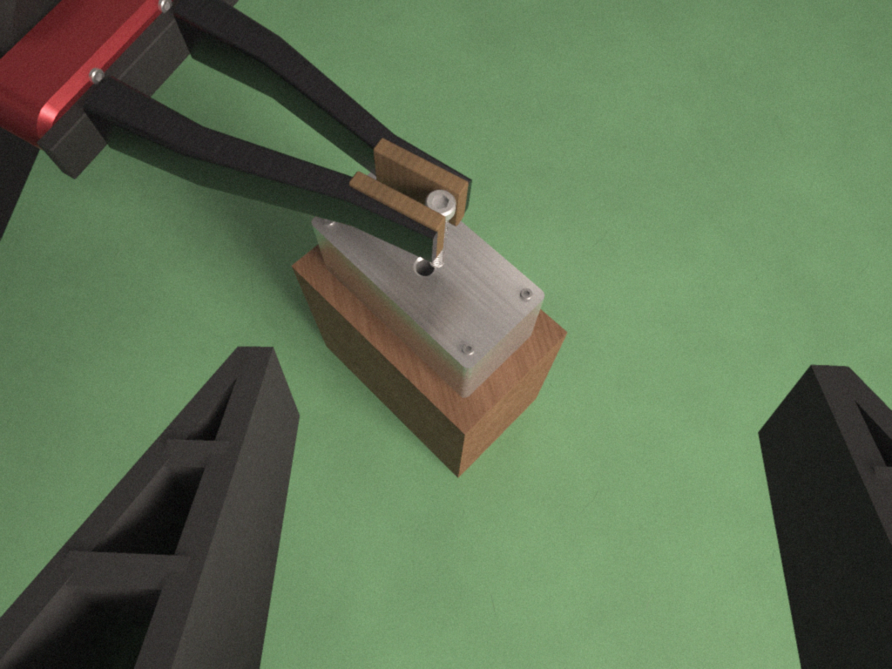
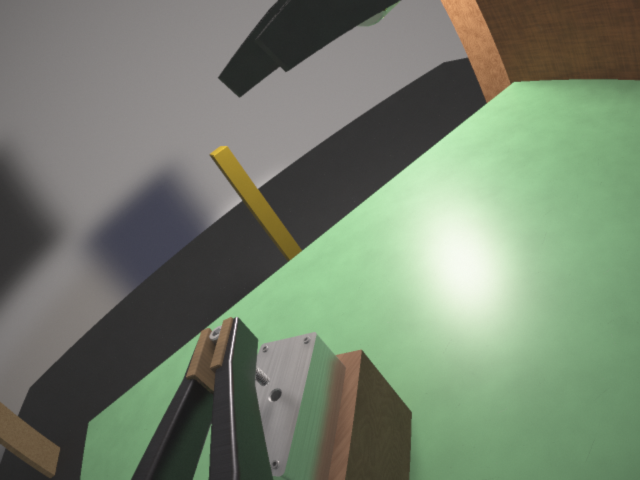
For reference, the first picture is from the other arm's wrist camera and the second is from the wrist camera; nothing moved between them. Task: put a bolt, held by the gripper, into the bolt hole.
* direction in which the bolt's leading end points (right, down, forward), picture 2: [0.49, 0.77, 0.40]
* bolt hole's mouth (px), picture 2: (275,395)
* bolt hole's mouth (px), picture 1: (425,266)
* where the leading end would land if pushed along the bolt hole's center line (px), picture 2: (273,389)

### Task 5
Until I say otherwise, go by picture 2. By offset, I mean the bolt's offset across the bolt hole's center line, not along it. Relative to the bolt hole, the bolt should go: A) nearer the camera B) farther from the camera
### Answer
A
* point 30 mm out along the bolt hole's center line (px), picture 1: (423,223)

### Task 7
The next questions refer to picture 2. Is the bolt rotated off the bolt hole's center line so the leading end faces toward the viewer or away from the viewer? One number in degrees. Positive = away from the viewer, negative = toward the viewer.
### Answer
-1
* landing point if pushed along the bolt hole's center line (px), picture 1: (436,270)
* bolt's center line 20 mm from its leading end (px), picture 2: (241,358)

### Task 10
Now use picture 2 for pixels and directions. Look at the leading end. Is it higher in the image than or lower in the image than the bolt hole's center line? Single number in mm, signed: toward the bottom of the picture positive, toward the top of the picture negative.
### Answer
-2.0

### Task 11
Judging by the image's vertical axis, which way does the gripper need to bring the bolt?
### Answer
Down

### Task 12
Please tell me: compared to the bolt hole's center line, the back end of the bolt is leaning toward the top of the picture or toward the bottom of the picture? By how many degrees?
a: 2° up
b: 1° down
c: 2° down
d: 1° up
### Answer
a

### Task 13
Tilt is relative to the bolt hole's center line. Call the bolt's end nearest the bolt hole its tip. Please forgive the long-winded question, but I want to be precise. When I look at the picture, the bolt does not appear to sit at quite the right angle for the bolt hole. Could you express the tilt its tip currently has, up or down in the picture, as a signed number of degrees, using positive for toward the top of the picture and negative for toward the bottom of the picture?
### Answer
-2°
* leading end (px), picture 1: (436,260)
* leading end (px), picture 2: (265,381)
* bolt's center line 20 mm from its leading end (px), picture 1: (438,233)
